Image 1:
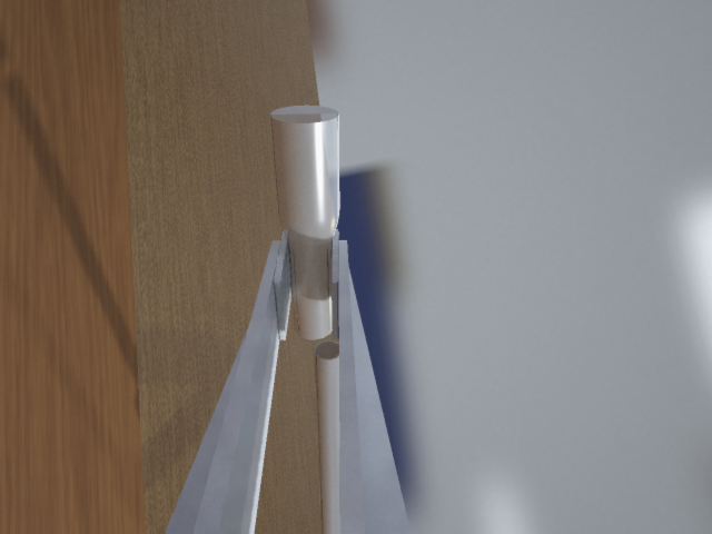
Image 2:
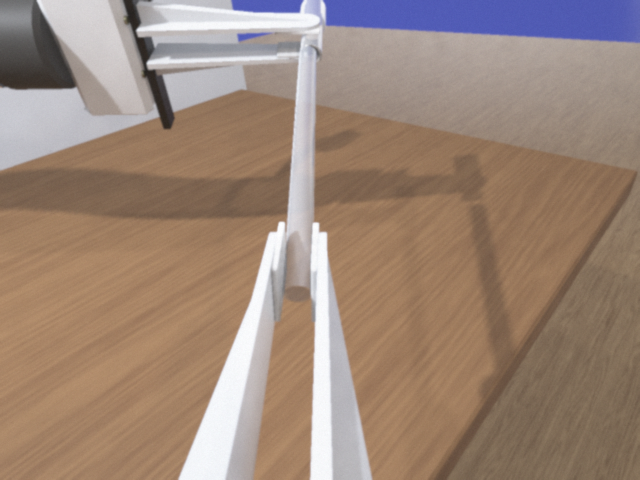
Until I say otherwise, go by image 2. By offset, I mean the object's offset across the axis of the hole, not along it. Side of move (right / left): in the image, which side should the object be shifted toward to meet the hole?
Right
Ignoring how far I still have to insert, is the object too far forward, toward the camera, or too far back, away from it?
It's too far forward.
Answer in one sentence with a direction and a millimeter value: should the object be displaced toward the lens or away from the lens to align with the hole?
It should be displaced 4.6 mm away from the lens.
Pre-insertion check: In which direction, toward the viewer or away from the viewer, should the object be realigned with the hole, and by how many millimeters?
Away from the viewer, 4.6 mm
